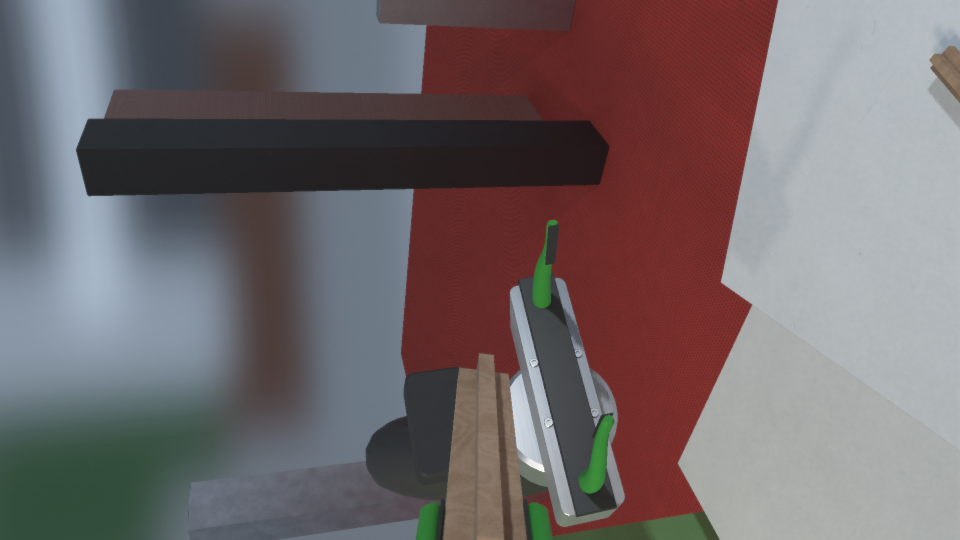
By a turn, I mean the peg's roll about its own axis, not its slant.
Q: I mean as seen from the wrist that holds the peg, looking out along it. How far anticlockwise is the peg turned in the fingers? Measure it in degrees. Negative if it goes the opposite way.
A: -8
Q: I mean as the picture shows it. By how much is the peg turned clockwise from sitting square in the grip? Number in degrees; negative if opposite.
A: +8
